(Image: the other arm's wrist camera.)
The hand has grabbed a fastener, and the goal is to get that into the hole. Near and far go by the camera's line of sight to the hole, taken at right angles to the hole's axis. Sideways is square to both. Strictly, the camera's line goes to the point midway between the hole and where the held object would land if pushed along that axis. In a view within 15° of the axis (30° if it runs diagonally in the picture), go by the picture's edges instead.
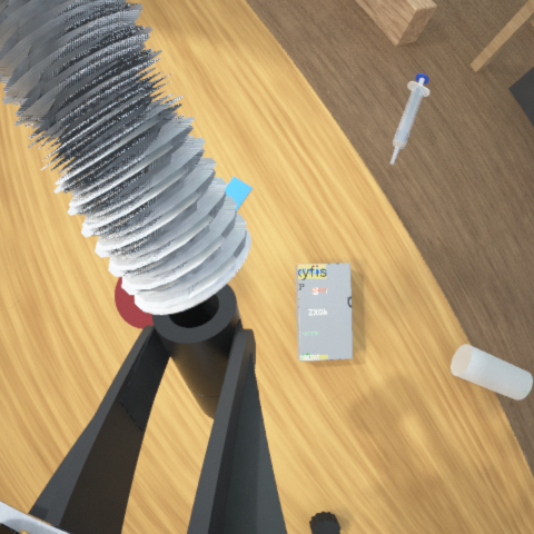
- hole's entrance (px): (193, 306)
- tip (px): (193, 267)
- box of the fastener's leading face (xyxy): [143, 228, 248, 314]
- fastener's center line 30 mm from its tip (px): (60, 27)
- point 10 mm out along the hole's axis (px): (185, 283)
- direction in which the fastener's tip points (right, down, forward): [0.31, 0.74, 0.59]
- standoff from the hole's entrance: 52.7 mm
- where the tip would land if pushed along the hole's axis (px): (253, 434)
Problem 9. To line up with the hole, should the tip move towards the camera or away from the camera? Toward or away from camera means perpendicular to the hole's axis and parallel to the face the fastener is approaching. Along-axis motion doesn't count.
away
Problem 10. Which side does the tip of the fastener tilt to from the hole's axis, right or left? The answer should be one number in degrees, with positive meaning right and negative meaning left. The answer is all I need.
15
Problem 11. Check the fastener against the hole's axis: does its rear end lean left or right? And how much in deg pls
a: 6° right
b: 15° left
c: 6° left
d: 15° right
b
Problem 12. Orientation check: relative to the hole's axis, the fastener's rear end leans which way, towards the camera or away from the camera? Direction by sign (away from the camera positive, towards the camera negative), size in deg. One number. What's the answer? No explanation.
12
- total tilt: 19°
